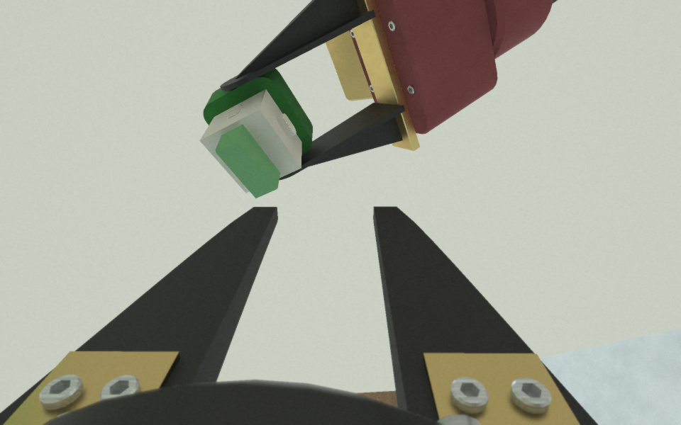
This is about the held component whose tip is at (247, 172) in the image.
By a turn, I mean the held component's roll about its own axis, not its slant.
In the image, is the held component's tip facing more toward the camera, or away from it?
Toward
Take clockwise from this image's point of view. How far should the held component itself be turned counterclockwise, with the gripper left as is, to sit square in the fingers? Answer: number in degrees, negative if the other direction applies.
-5.4
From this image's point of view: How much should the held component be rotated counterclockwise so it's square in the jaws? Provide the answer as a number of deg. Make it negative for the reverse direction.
-5.4
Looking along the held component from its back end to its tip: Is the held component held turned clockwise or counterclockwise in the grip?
Clockwise
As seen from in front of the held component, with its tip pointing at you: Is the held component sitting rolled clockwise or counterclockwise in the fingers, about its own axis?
Counterclockwise
